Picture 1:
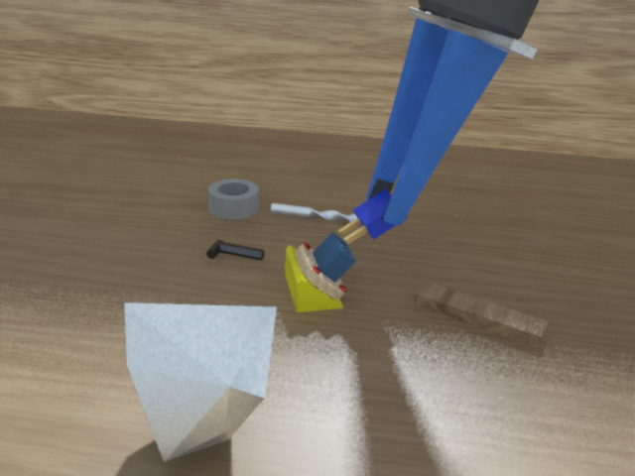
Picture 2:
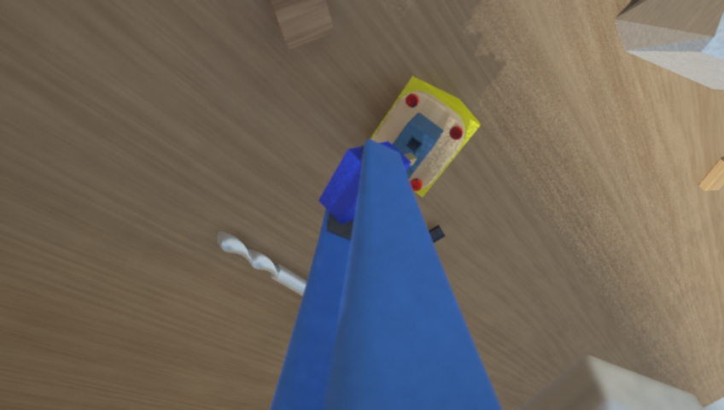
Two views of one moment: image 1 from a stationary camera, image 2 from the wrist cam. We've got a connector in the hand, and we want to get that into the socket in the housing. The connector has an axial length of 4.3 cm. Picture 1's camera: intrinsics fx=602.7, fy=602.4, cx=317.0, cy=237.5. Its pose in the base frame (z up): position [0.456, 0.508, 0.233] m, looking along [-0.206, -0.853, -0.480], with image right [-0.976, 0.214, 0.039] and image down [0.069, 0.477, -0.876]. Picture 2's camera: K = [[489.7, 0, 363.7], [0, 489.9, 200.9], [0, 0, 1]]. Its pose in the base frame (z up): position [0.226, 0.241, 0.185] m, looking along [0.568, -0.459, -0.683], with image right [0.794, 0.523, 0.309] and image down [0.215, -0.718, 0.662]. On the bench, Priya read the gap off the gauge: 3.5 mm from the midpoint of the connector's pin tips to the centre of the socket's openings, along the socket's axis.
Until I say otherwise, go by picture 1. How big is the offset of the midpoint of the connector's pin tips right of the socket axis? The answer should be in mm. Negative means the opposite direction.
-4.9
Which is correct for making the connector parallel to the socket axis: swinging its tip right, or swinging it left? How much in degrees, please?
Right, 13°
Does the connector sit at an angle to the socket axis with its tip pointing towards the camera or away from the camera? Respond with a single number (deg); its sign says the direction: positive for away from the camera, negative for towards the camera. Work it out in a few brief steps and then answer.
If it were straight, the connector would be seen about 79° from end-on
It's seen about 92° from end-on
Its rear end leans 92 - 79 = 13° away from the camera, so its tip points towards the camera
Answer: -13
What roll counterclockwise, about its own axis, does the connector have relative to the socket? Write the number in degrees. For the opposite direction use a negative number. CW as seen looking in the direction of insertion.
2
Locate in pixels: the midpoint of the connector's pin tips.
[342, 237]
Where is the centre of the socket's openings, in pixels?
[344, 246]
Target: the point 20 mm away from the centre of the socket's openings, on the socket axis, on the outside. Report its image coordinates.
[364, 225]
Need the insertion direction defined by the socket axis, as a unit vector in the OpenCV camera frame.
[-0.67, 0.70, 0.22]
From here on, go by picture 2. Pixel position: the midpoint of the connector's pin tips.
[404, 169]
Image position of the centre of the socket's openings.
[405, 155]
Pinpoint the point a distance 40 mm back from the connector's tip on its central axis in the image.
[348, 186]
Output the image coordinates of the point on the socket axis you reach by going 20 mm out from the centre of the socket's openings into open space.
[393, 169]
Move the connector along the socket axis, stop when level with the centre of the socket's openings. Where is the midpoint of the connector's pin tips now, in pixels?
[406, 167]
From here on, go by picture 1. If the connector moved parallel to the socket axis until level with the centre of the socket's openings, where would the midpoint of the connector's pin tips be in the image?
[339, 240]
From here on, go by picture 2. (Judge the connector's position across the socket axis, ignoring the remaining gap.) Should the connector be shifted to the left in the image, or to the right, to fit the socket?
It should be shifted to the left.
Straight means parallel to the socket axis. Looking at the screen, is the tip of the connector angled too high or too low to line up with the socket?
Too low
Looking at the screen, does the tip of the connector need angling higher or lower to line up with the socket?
Higher
